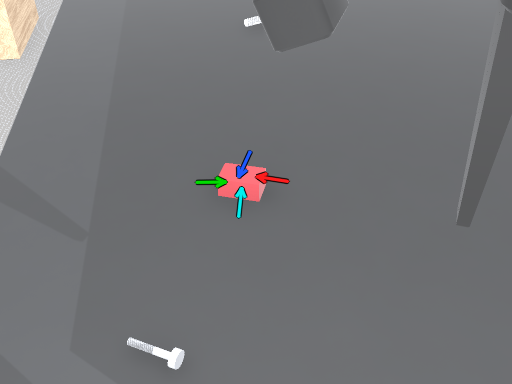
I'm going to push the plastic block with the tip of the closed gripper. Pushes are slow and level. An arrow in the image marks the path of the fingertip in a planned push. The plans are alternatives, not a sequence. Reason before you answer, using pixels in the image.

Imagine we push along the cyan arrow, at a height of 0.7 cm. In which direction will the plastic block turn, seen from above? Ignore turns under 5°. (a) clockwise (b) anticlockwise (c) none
Center of mass: (242, 181)
Path: (238, 216) to (241, 188)
The line of the push goes through the center of mass.
That leaves almost no lever to turn it.
Answer: c

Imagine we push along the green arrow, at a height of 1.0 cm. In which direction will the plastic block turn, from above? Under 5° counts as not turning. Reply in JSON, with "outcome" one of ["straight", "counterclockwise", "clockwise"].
Center of mass: (242, 181)
Path: (196, 182) to (225, 182)
Looking along the push, its line passes 0.1 cm left of the center of mass.
That leaves almost no lever to turn it.
Answer: {"outcome": "straight"}
